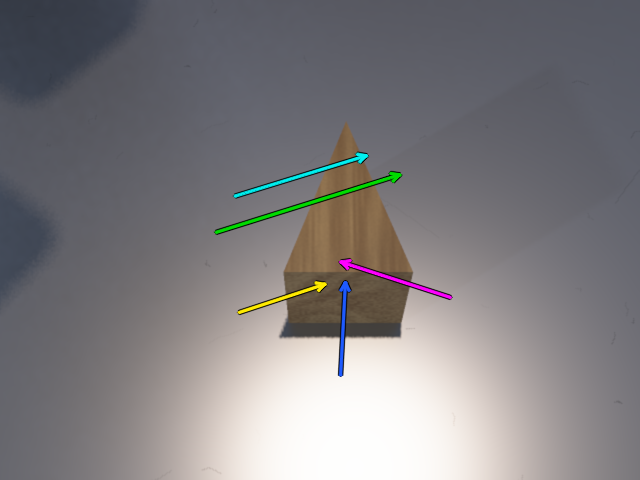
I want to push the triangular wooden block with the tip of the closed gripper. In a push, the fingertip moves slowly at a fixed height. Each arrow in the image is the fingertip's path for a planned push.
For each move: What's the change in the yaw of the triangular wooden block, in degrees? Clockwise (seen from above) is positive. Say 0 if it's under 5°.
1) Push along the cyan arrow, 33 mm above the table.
32
